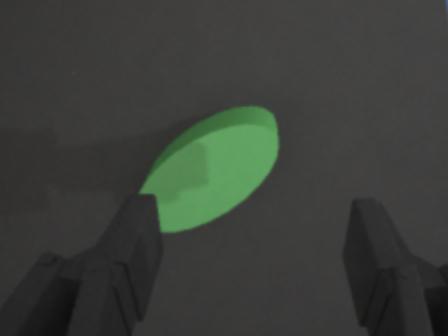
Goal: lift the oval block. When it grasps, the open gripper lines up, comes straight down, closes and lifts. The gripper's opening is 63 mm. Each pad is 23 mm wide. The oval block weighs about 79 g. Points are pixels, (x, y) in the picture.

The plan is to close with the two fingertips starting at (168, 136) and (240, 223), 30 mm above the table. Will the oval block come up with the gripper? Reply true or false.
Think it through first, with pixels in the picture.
Way in: clear.
Between the pads: nothing. They close 4 mm short of it.
Answer: false
